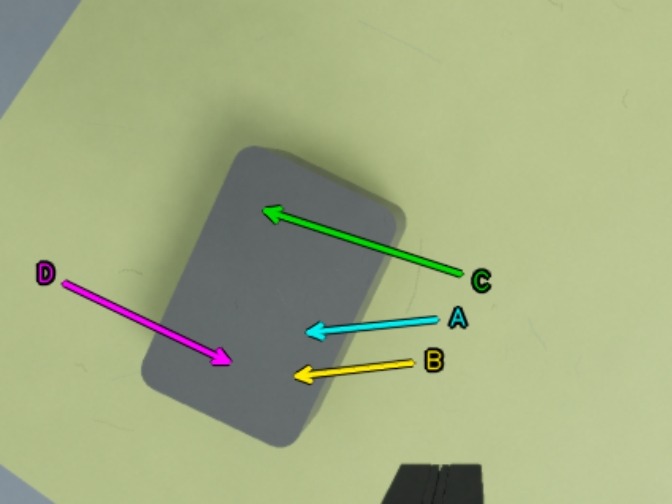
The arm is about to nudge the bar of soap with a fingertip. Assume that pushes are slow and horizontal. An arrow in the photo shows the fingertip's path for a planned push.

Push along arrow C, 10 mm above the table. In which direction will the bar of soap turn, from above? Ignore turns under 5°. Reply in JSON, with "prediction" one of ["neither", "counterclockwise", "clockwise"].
{"prediction": "counterclockwise"}
